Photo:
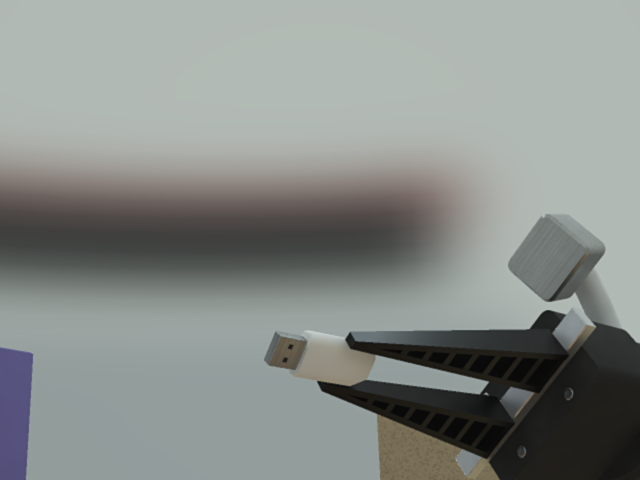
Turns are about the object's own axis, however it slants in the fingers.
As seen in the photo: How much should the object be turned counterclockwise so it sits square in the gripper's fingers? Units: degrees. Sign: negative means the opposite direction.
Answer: -15

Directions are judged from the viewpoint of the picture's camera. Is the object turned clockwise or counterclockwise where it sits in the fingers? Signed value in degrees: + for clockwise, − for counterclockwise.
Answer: -15

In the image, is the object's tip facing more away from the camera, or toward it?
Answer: Toward

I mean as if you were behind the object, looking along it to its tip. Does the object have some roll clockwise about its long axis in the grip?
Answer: Yes
